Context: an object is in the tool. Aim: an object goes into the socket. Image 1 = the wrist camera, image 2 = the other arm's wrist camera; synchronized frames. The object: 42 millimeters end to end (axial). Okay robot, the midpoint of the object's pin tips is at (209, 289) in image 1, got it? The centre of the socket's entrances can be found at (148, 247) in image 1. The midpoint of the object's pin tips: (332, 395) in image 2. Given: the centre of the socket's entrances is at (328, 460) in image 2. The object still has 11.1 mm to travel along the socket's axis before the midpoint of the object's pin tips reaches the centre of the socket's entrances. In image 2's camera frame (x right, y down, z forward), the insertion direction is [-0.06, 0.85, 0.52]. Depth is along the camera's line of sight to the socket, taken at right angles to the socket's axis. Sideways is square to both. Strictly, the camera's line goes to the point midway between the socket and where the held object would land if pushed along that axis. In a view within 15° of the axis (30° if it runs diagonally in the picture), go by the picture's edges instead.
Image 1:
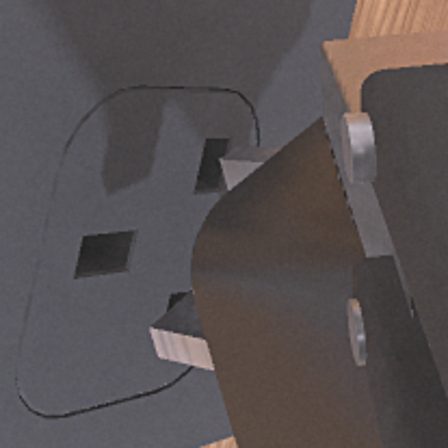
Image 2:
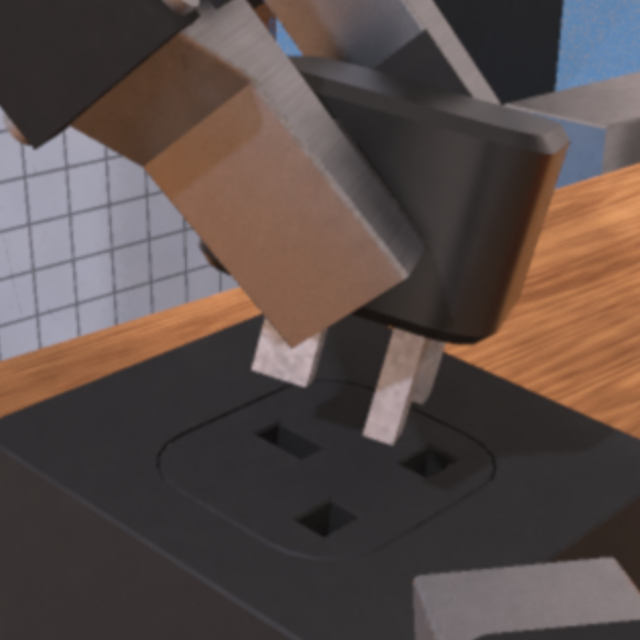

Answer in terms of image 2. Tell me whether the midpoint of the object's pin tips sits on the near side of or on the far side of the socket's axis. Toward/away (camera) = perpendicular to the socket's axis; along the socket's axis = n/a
near side
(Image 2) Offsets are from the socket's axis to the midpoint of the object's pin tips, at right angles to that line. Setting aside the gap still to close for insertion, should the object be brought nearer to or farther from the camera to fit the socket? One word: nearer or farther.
farther
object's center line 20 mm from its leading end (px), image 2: (371, 256)
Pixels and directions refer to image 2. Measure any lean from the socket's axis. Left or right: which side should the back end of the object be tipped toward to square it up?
Left
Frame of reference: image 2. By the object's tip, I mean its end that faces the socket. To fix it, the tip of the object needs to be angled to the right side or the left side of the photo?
It needs to be angled to the right side.
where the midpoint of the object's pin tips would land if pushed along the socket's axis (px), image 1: (147, 255)
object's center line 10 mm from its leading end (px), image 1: (273, 300)
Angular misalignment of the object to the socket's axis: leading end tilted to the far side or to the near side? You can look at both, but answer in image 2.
near side
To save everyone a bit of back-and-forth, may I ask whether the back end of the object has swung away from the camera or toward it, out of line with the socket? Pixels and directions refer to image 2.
Away
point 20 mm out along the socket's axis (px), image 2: (342, 335)
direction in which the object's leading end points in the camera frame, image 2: [-0.24, 0.91, 0.34]
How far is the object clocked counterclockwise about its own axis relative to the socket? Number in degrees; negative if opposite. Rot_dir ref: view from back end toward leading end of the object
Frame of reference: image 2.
25
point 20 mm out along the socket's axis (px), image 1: (264, 310)
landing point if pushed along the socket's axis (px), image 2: (325, 463)
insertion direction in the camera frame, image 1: [-0.72, -0.21, 0.67]
